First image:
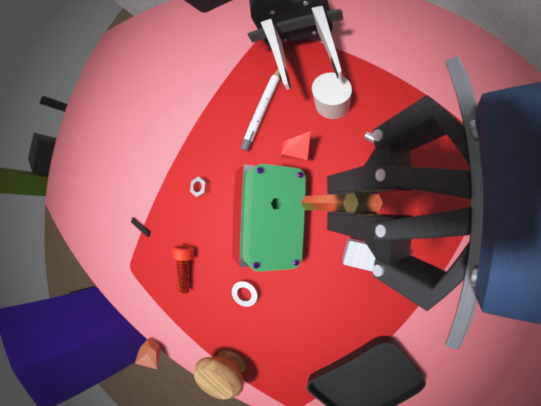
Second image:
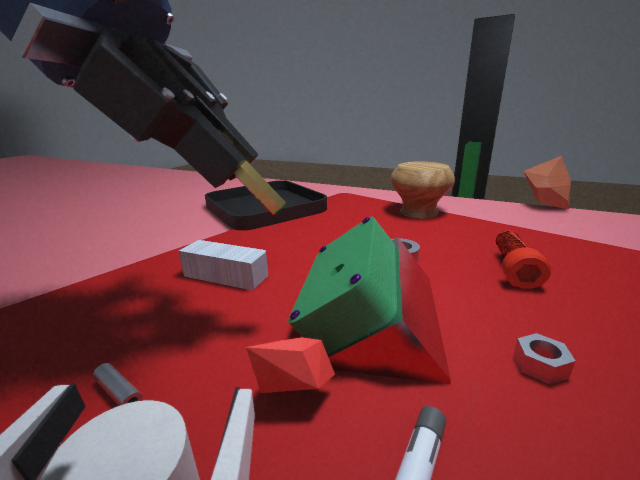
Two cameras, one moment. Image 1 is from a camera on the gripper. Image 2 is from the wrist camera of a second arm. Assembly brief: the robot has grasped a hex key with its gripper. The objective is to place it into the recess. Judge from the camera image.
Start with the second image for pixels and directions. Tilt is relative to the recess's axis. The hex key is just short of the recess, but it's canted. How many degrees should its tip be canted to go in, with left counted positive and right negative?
+4°
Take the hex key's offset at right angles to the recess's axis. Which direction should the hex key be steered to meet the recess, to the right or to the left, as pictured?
It should be steered to the right.
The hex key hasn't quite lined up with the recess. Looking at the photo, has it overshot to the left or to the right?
It has overshot to the left.
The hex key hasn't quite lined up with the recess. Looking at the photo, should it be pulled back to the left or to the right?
It should be pulled back to the right.
